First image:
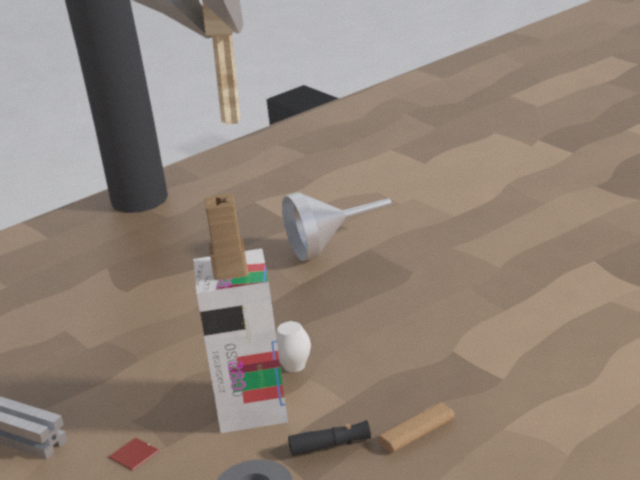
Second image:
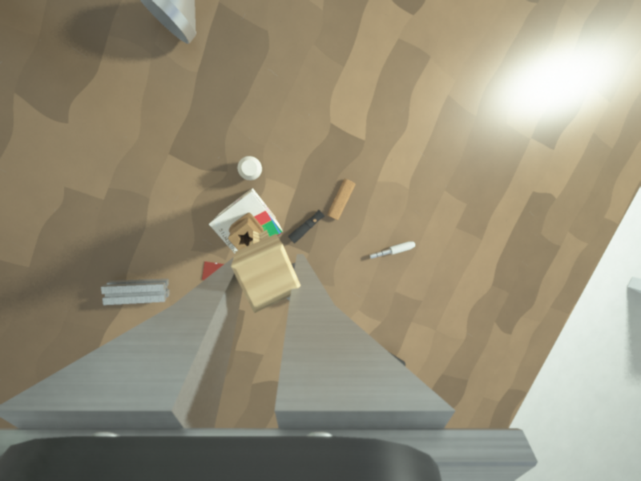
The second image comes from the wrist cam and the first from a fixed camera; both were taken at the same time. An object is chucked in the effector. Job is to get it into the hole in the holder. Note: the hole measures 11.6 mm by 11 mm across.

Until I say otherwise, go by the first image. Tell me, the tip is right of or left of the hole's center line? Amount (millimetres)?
13 mm right
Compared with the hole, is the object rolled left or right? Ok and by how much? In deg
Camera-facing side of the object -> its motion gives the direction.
15° left
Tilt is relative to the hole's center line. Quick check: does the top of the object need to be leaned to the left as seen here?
Yes.
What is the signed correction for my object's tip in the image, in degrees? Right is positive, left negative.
2°
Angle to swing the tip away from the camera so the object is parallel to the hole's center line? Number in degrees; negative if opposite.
2
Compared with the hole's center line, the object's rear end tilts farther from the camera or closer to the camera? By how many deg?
2° farther
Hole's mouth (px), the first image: [219, 200]
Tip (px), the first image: [231, 121]
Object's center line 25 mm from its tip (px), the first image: [226, 79]
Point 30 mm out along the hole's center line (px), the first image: [212, 154]
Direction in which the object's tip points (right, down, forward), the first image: [0.06, 0.90, 0.44]
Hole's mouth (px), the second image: [245, 239]
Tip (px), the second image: [260, 239]
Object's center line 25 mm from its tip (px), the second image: [262, 247]
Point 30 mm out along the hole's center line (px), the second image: [243, 250]
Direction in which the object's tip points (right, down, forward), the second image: [-0.22, -0.15, 0.96]
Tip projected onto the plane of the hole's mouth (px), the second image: [259, 225]
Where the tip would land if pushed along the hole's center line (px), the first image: [241, 196]
